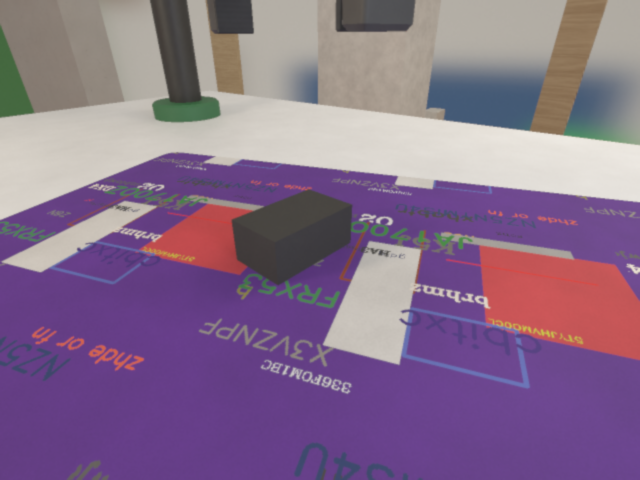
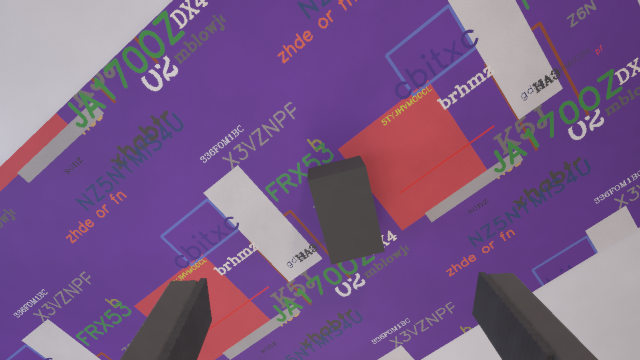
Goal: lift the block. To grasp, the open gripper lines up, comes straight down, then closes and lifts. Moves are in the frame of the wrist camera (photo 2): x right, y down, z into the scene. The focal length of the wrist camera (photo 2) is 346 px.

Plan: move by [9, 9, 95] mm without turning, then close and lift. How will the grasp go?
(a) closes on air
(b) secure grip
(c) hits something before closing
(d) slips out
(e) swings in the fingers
d

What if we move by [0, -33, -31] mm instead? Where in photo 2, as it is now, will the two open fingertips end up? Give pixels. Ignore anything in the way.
[167, 204] and [532, 198]

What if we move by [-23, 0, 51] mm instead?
[196, 262] and [380, 258]

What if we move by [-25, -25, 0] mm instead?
[132, 224] and [398, 219]

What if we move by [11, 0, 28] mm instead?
[258, 275] and [469, 270]

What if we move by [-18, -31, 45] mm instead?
[201, 196] and [391, 193]
